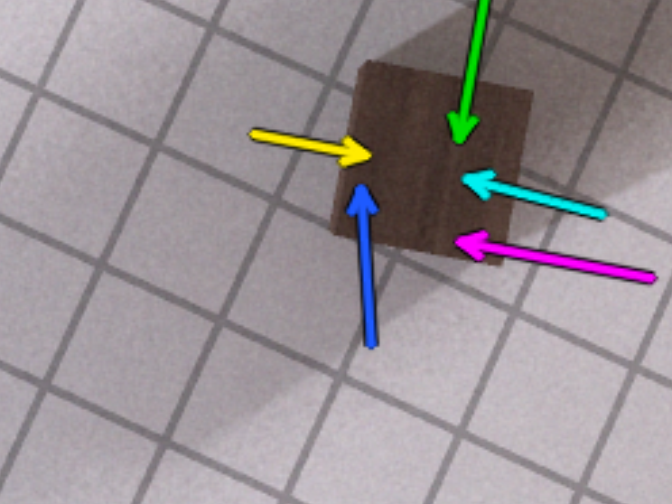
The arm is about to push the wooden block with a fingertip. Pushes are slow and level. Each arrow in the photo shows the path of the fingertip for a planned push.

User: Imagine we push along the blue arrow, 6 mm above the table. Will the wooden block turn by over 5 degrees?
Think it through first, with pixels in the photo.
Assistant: The push goes from (371, 344) to (361, 189).
In the photo, it goes mostly up.
The center of mass is at (426, 163). Projected to the push's height, it's at (421, 163).
The push's line passes left of the center of mass.
Pushing up, left of the center of mass, turns it clockwise.
Answer: Yes
